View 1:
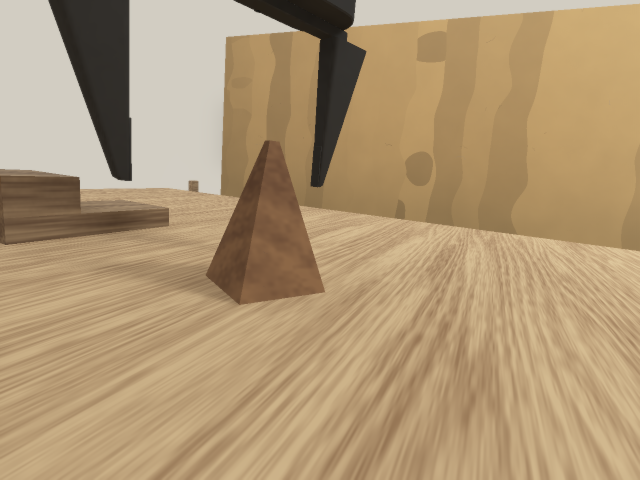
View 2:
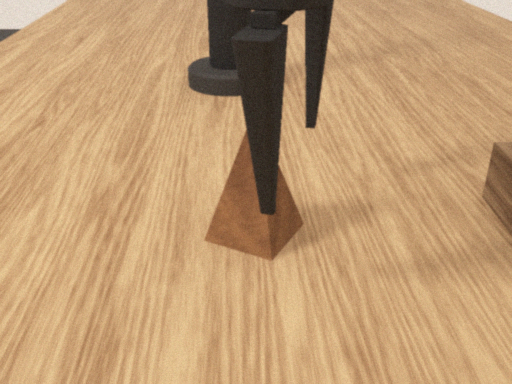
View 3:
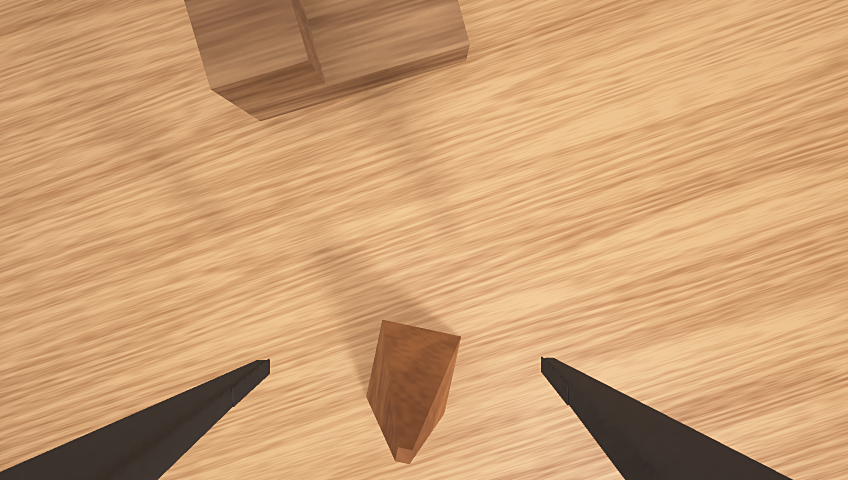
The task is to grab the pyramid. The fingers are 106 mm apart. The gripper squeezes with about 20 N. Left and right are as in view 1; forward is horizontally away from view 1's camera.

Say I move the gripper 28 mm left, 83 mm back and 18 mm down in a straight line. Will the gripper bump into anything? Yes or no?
Yes
